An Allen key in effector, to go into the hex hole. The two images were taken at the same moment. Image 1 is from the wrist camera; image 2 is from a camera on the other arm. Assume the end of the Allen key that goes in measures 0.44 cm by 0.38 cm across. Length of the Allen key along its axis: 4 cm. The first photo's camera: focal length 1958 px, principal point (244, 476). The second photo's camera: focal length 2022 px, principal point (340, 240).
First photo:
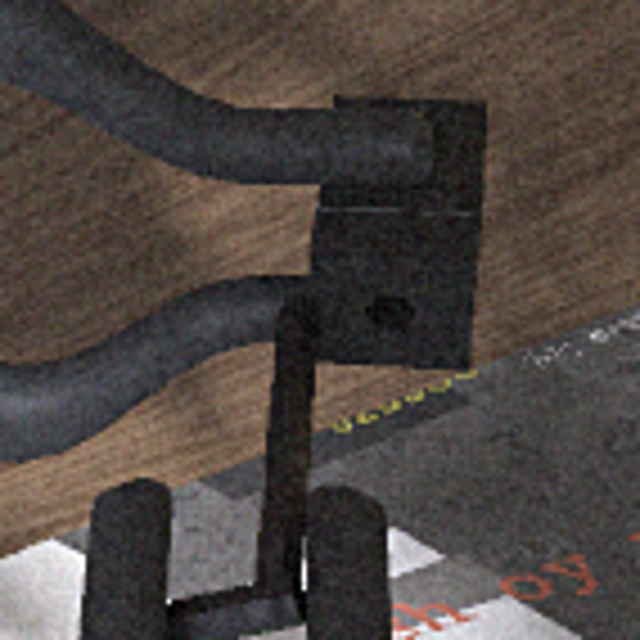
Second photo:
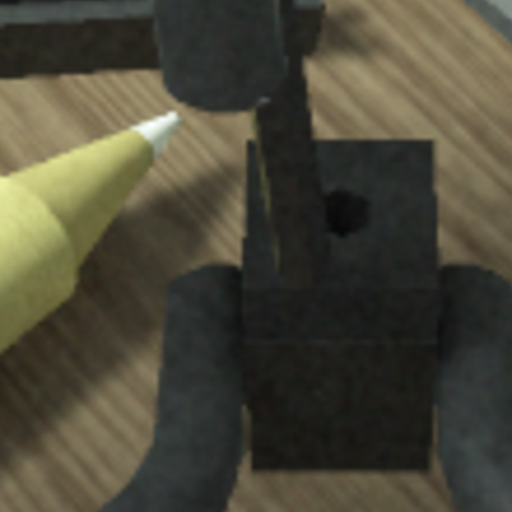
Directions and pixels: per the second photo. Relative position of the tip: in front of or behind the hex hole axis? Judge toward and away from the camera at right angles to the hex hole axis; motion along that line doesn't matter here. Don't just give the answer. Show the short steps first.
The second photo: tip at (305, 271), hex hole at (340, 212)
The first photo: tip at (299, 310), hex hole at (391, 313)
Let g be the gap along the axis, d the offset away from the second photo's camera, and s the offset to the right in the second photo
s ≈ -2.7 mm
In the second photo it looks -4.3 mm out along the axis: 0.68 g + 0.74 d + 0.01 s = -4.3
In the first photo it looks -8.7 mm across the axis (right is positive): 0.99 d + 0.1 s = -8.7
Solving: g = 3.0 mm, d = -8.5 mm
Answer: in front
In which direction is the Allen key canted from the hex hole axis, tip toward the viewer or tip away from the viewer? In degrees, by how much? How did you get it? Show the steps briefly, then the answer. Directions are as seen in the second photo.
Tip at (305, 271)
10 mm back along its center line: (289, 170)
If it were straight, that would be at (303, 177)
The difference has a component of 7.3 px away from the viewer
At about 10.36 px/mm, that's 7.3 / 10.36 = 0.7 mm
Its back end leans asin(0.7 / 10) = 4° that way, so its tip points toward the viewer
Answer: toward, 4°
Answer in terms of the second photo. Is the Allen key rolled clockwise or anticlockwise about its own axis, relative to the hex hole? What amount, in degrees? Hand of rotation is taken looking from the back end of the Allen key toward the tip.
anticlockwise, 18°
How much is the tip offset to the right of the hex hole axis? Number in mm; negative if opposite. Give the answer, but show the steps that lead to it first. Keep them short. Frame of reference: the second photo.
Tip at (305, 271), hex hole at (340, 212)
Gap along the axis ≈ 2.9 mm
Pushed straight in, it lands at (305, 296)
Its miss has a component of 36.0 px to the left
Scale that way ≈ 13.2 px/mm
Offset = 36.0 / 13.2 = 2.7 mm
Answer: -2.7
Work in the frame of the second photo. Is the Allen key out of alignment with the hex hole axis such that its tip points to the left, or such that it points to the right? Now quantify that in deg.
right, 6°
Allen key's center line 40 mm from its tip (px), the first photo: (274, 621)
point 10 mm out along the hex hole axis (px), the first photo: (381, 388)
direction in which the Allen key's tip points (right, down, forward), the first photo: [0.07, -0.69, 0.72]
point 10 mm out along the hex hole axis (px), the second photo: (340, 120)
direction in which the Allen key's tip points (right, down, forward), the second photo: [0.10, 0.71, 0.69]
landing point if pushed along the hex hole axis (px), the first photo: (302, 289)
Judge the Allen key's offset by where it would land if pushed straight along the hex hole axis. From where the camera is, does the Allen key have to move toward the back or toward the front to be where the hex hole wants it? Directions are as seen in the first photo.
back
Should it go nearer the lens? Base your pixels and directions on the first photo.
No
